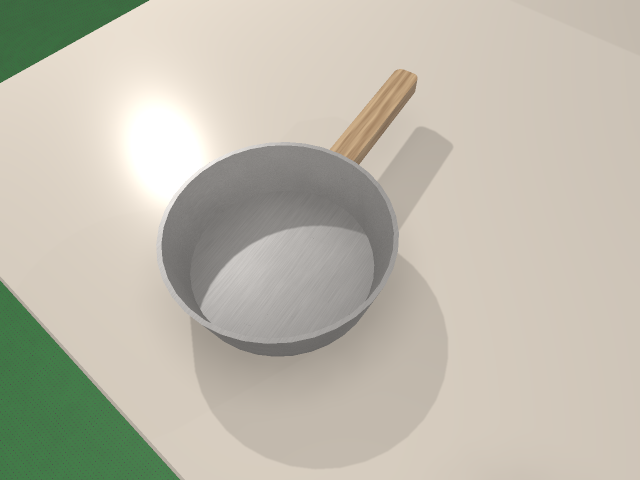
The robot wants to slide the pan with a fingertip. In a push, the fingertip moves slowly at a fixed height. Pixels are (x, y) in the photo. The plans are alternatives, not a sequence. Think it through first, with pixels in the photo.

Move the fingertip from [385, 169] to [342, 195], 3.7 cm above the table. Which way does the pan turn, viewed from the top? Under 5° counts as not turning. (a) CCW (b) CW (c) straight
Center of mass: [286, 247]
Looking along the push, its line passes 0.1 cm right of the center of mass.
That leaves almost no lever to turn it.
Answer: c

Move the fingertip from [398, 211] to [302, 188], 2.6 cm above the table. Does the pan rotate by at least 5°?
Center of mass: [286, 247]
Looking along the push, its line passes 4.9 cm right of the center of mass.
Pushing on the right turns it counterclockwise.
Answer: Yes.

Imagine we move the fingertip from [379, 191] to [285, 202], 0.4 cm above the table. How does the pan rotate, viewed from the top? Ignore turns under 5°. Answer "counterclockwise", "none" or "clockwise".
Center of mass: [286, 247]
Looking along the push, its line passes 5.1 cm right of the center of mass.
Pushing on the right turns it counterclockwise.
Answer: counterclockwise

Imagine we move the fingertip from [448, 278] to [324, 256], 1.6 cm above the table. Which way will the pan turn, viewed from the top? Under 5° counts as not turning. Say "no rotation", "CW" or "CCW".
Center of mass: [286, 247]
Looking along the push, its line passes 0.2 cm left of the center of mass.
That leaves almost no lever to turn it.
Answer: no rotation

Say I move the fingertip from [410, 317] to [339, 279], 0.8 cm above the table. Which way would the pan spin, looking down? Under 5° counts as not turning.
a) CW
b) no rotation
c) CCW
Center of mass: [286, 247]
Looking along the push, its line passes 0.1 cm right of the center of mass.
That leaves almost no lever to turn it.
Answer: b
